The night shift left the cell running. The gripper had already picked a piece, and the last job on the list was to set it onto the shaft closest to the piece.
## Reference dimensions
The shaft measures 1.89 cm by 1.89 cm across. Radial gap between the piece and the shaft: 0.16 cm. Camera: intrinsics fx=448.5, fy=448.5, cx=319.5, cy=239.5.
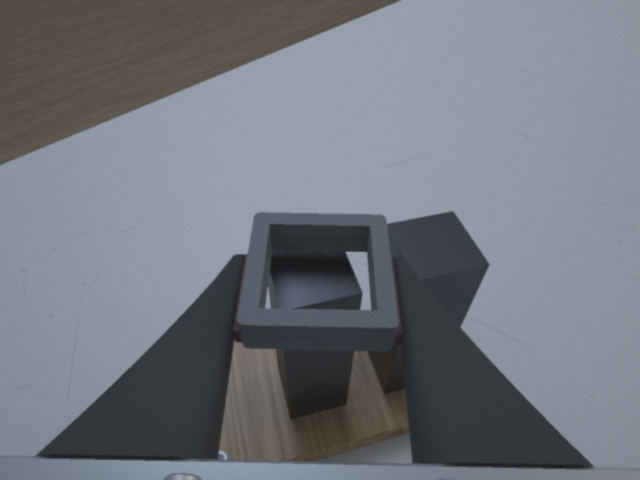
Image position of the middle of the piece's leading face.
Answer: (318, 289)

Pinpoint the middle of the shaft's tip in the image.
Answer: (311, 269)

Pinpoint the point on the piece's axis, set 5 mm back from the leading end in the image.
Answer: (318, 275)

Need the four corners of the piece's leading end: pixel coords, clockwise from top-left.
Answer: (258, 238), (381, 241), (393, 352), (241, 349)

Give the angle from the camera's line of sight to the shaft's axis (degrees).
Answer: 39

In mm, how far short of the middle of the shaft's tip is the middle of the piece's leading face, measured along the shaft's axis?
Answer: 2.5 mm

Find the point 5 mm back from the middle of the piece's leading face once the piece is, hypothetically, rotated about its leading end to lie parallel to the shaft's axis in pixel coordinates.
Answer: (318, 275)

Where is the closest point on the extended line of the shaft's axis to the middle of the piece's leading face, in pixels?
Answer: (311, 262)

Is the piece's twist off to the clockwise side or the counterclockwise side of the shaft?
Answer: clockwise

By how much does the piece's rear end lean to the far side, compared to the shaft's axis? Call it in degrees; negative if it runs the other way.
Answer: +1

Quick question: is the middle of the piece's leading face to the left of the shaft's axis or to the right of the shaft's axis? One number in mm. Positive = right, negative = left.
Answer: +1.7

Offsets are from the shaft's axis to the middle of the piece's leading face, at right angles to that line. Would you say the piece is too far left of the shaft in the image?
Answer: No

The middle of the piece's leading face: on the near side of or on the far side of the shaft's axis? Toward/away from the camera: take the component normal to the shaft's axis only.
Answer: near side

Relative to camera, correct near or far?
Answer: Far
